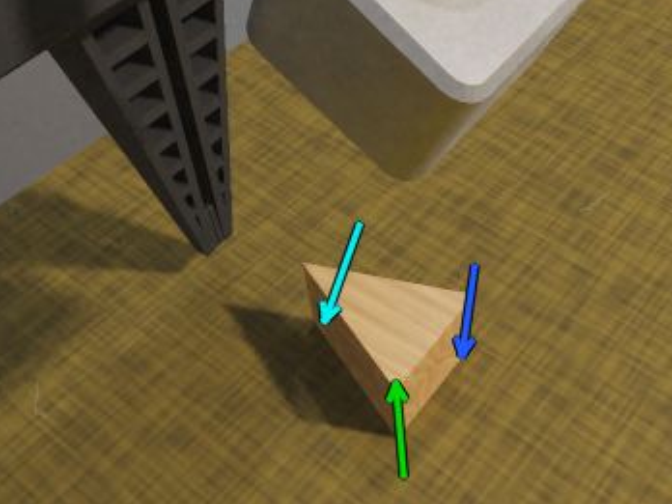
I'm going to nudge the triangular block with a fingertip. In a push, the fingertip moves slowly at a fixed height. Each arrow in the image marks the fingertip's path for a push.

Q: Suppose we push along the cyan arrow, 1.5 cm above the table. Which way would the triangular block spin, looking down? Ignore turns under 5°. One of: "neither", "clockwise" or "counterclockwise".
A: counterclockwise
